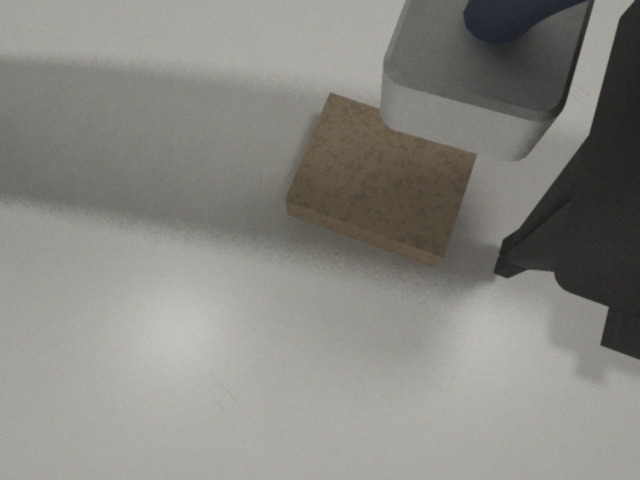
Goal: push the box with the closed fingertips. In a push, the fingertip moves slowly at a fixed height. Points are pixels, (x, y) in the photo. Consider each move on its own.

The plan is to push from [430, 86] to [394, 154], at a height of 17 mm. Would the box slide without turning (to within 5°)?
Yes.

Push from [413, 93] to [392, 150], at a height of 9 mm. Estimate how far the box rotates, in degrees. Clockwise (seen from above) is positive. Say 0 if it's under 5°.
0

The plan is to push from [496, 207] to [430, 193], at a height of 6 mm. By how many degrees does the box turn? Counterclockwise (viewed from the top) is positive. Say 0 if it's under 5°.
0
